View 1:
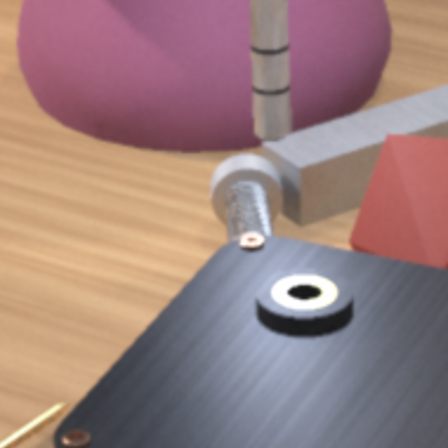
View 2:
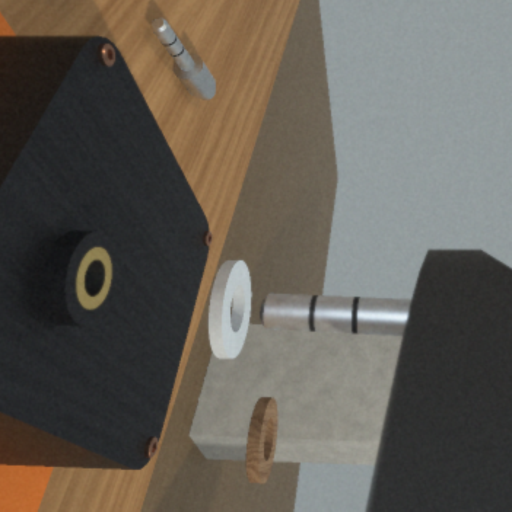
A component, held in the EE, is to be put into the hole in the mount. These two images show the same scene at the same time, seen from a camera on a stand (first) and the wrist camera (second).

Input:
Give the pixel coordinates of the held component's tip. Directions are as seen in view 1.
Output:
(273, 136)
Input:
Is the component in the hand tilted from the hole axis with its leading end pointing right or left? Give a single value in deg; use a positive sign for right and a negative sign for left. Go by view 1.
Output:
1
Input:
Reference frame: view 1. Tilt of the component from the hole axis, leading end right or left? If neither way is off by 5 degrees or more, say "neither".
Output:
neither
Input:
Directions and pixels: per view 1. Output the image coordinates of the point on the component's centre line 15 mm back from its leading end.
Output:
(270, 56)
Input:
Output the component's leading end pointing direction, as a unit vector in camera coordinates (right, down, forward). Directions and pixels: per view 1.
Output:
[0.07, 0.91, 0.41]
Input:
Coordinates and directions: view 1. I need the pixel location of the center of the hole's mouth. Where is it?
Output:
(304, 292)
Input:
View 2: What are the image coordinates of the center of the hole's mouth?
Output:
(94, 277)
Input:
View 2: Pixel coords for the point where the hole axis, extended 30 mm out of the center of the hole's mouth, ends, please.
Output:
(255, 281)
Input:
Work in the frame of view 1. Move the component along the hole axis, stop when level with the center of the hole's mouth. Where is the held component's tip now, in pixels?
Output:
(275, 295)
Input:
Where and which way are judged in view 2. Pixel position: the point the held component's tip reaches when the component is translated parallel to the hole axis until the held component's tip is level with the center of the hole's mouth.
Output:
(93, 306)
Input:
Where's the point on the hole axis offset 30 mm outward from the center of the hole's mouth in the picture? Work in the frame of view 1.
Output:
(303, 141)
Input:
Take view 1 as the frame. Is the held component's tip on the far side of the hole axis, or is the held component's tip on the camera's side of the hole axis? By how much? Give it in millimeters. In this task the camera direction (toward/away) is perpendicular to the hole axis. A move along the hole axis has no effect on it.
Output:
1.0 mm to the camera's side
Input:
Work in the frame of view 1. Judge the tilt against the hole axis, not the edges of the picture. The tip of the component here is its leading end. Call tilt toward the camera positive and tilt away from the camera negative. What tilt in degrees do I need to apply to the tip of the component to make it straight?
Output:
-2°
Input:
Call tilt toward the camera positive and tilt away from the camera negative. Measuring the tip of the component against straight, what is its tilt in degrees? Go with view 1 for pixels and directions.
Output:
+2°
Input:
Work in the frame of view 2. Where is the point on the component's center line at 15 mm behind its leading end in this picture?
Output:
(345, 314)
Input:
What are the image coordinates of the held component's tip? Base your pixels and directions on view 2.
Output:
(263, 310)
